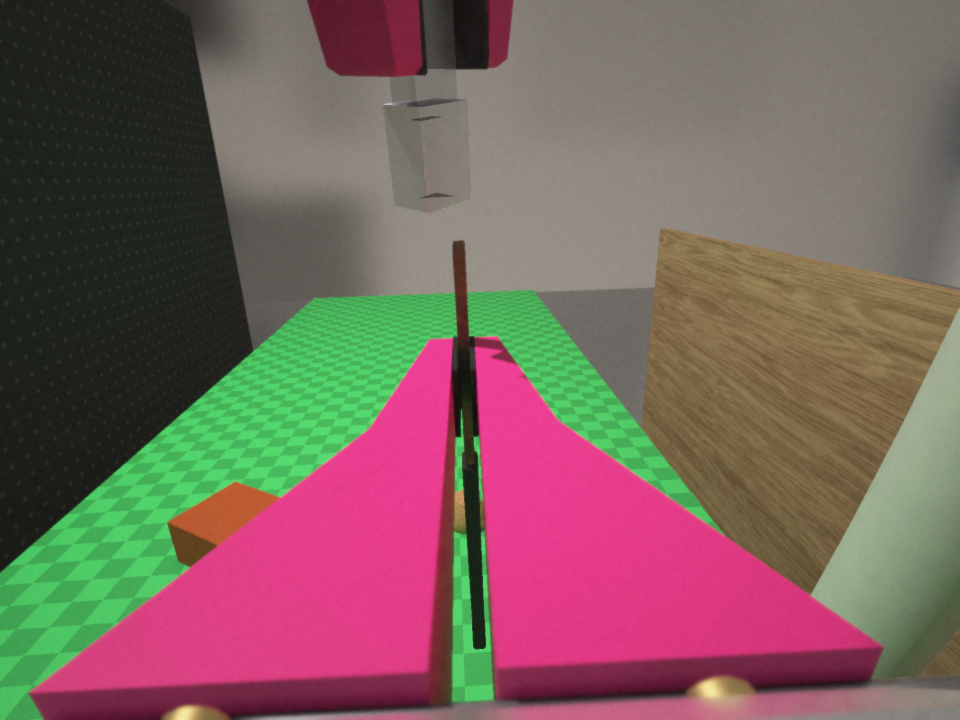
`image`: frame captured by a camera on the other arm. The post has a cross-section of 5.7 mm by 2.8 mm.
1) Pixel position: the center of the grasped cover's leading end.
(433,202)
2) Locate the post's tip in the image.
(458,244)
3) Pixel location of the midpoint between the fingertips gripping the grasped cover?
(422,71)
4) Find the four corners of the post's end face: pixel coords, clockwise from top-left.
(453,240), (463,239), (463,248), (453,248)
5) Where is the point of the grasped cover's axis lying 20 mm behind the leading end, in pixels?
(424,93)
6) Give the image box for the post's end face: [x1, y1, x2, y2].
[453, 239, 463, 248]
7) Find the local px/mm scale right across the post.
4.6
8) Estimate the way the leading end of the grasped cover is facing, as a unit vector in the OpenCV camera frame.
[0.03, 0.84, 0.54]
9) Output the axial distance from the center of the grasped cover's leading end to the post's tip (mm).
9.2 mm
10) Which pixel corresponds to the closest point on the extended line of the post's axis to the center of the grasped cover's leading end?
(456,201)
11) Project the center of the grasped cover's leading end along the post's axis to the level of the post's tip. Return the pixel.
(436,245)
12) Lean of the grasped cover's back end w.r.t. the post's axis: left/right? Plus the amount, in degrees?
0°
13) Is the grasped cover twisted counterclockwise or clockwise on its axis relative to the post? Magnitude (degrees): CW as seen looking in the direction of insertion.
clockwise, 41°
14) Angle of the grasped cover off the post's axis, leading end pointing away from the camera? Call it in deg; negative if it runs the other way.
0
